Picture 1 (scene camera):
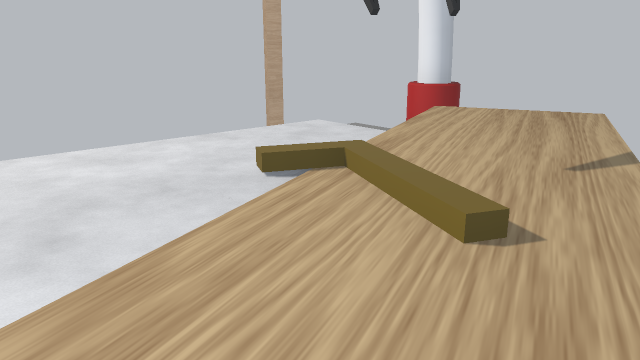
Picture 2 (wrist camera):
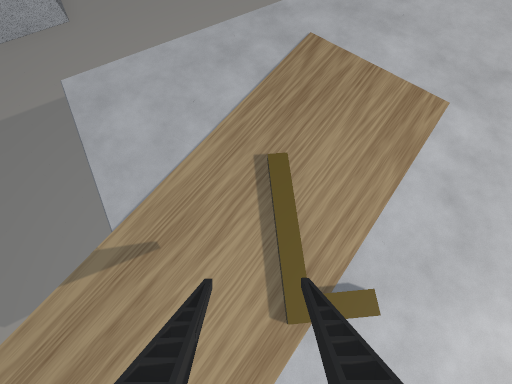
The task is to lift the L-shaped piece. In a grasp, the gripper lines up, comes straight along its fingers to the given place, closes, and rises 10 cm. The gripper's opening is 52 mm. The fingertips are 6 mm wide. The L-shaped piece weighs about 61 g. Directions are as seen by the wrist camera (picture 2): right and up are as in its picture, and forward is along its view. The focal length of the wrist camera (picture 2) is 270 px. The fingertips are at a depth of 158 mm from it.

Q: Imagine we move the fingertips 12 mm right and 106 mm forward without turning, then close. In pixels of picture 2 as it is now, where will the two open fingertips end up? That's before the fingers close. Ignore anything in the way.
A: (242, 246) and (295, 246)

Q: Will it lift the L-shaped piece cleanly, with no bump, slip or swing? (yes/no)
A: no
